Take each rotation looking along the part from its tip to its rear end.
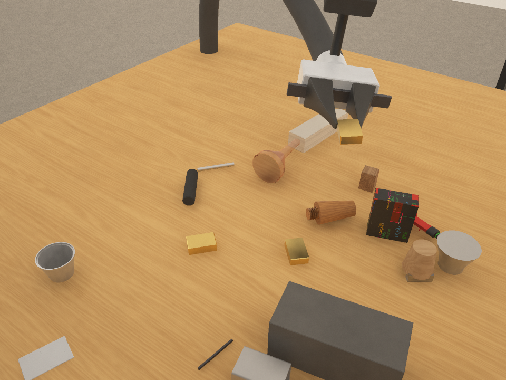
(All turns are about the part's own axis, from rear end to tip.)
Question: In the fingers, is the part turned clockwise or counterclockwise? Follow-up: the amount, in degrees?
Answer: counterclockwise, 10.7 degrees
